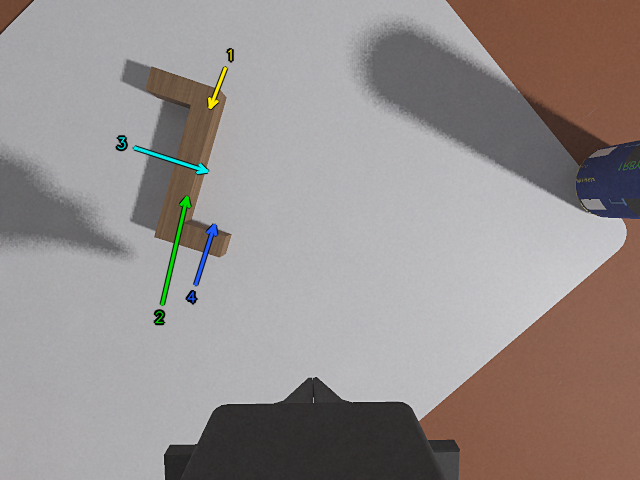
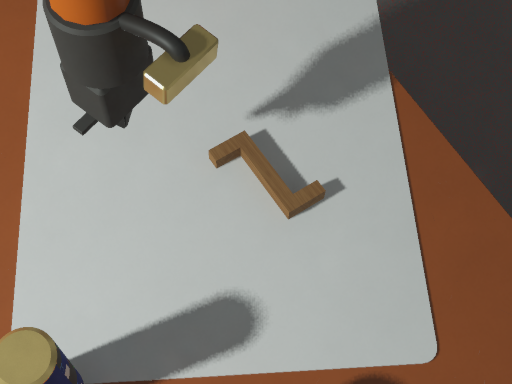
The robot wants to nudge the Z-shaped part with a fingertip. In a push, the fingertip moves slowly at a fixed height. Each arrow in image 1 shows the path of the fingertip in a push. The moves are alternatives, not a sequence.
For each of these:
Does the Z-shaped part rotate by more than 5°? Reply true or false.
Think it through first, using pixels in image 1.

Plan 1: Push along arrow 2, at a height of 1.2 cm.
Center of mass: (191, 166)
Path: (162, 304) to (186, 197)
Looking along the push, its line passes 0.3 cm right of the center of mass.
That leaves almost no lever to turn it.
Answer: false

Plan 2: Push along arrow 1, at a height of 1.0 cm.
Center of mass: (191, 166)
Path: (225, 68) to (210, 107)
Looking along the push, its line passes 0.2 cm right of the center of mass.
That leaves almost no lever to turn it.
Answer: false
